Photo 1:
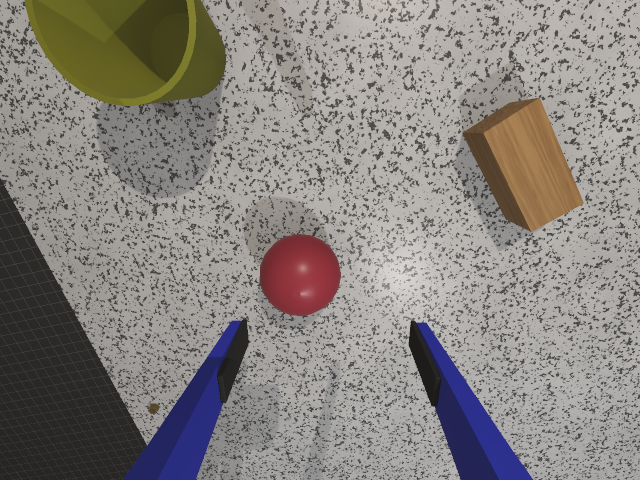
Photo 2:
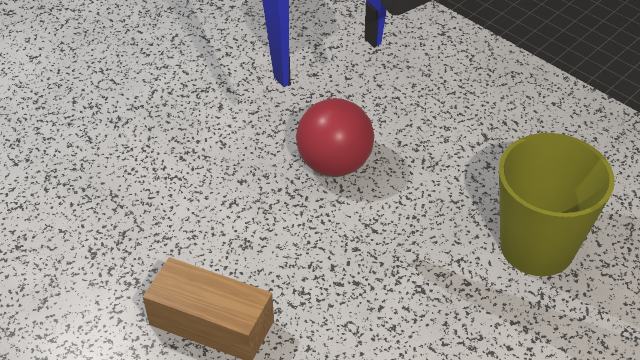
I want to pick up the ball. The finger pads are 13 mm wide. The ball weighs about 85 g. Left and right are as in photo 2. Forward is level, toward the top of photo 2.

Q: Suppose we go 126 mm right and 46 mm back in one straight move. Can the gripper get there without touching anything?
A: Yes.
